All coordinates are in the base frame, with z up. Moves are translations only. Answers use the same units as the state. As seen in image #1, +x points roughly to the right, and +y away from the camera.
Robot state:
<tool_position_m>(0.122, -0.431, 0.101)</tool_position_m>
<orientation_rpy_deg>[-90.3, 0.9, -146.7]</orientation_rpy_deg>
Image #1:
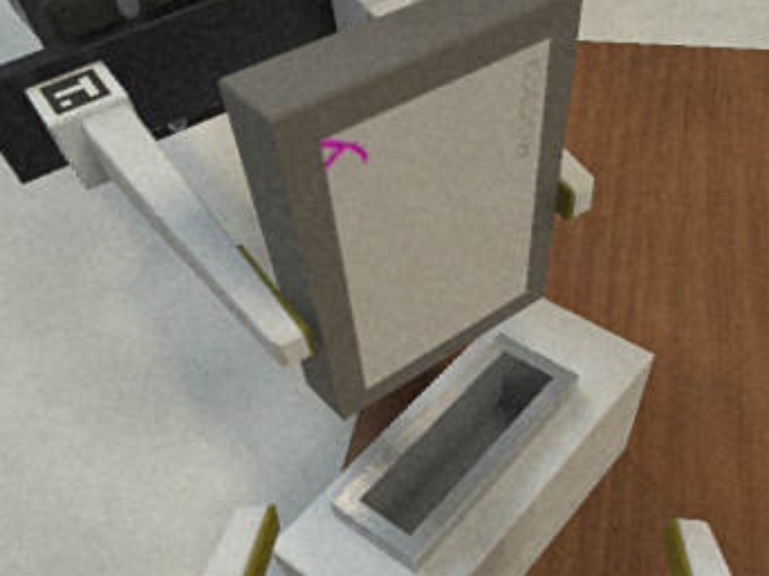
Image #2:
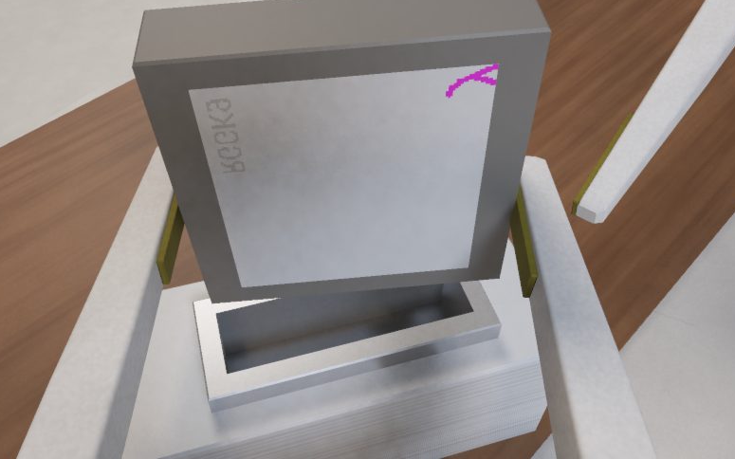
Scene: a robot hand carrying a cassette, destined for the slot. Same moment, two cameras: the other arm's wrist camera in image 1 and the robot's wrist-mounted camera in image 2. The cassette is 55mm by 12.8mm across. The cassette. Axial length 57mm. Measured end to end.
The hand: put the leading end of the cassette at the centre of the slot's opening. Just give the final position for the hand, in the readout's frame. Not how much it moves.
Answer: (0.127, -0.436, 0.073)
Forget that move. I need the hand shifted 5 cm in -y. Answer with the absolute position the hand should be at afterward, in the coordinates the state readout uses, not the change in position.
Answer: (0.122, -0.481, 0.101)
